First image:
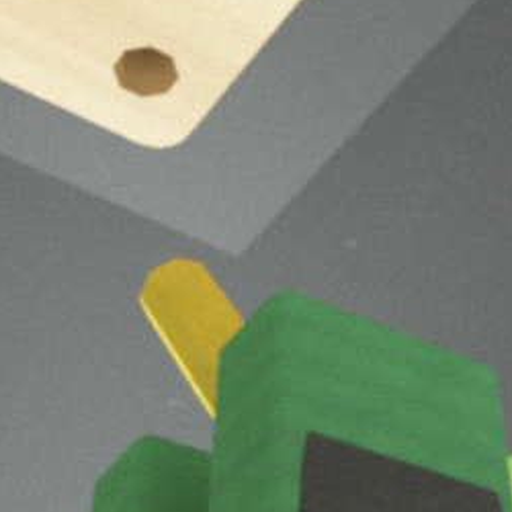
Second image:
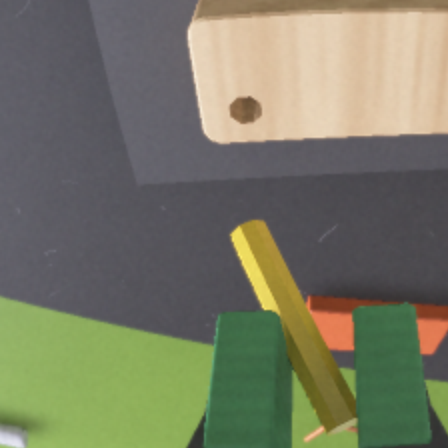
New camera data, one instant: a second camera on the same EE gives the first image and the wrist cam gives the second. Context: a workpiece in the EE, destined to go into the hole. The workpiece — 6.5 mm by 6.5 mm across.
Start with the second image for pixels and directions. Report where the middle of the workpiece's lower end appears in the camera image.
(248, 231)
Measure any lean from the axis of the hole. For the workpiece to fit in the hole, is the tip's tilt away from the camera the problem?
No
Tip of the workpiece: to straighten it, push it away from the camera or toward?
Away
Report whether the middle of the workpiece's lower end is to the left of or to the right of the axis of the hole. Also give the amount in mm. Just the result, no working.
right, 2.6 mm
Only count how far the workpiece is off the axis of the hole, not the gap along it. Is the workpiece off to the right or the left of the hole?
It's off to the right.
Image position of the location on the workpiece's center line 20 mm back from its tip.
(294, 325)
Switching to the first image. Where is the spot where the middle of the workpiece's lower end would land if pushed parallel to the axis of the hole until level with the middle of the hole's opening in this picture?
(188, 78)
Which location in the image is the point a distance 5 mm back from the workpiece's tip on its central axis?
(194, 318)
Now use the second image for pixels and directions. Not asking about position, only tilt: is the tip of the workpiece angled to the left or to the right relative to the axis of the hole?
left
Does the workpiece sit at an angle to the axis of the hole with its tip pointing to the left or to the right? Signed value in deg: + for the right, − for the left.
-24.8
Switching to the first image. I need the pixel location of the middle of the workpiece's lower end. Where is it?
(174, 289)
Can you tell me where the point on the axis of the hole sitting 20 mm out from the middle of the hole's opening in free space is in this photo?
(133, 192)
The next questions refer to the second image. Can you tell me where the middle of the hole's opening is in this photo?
(245, 110)
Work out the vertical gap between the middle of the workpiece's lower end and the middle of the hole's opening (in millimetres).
32.5 mm
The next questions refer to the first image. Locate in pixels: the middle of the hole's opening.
(146, 72)
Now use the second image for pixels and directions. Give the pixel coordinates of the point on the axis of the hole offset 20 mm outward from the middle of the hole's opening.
(239, 169)
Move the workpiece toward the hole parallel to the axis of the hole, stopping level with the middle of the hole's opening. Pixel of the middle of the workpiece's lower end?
(255, 126)
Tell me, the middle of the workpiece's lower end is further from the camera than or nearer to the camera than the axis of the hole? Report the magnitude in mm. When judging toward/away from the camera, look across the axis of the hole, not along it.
further, 4.0 mm
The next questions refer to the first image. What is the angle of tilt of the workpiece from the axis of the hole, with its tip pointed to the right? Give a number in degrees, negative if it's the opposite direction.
-22.7
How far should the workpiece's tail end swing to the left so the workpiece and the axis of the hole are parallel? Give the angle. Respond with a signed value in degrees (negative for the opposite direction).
22.7
